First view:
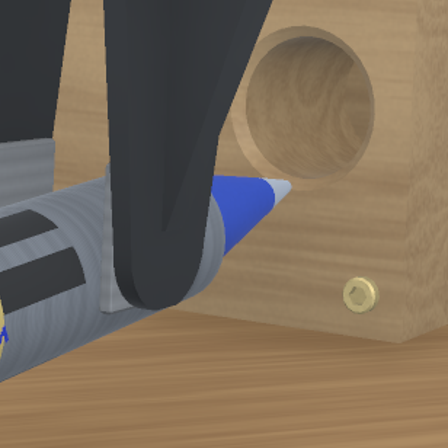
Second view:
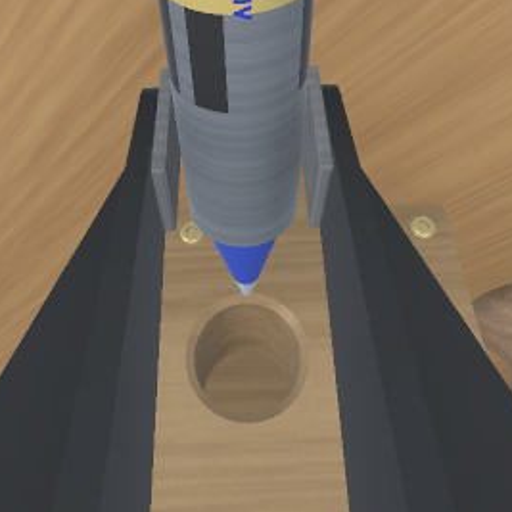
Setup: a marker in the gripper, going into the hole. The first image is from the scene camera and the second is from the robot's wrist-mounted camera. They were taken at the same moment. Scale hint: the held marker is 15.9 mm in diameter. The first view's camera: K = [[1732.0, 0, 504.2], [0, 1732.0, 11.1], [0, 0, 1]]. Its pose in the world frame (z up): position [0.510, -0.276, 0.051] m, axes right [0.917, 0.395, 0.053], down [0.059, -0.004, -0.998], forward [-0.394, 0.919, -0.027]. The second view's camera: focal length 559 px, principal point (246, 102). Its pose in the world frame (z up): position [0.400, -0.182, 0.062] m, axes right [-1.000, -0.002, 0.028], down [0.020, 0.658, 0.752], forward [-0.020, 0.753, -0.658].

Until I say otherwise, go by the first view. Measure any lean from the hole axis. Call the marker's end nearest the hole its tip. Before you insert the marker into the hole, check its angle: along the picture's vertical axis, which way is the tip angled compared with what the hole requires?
Up

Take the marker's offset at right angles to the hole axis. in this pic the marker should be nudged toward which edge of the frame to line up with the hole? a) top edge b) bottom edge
a

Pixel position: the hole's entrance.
(301, 108)

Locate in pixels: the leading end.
(285, 186)

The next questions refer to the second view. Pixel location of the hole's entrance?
(247, 353)

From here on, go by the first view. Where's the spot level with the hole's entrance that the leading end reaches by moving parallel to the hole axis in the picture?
(296, 184)

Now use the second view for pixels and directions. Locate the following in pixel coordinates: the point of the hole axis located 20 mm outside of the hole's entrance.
(247, 309)

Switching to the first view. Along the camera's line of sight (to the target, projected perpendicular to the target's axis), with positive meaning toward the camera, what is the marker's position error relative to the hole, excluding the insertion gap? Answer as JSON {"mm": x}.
{"mm": -2.3}

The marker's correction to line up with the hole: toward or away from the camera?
Toward

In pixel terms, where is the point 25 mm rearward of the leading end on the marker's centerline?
(176, 227)

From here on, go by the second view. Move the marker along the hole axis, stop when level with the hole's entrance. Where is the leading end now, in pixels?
(246, 297)

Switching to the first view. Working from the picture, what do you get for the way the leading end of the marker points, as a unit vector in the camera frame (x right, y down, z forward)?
[0.38, -0.09, 0.92]

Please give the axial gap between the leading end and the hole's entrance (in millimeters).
2.7

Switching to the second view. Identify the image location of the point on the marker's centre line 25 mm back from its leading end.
(243, 209)

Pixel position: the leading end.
(246, 291)

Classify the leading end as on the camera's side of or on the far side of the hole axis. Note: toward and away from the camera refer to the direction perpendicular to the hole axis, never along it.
far side

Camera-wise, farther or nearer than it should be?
Farther
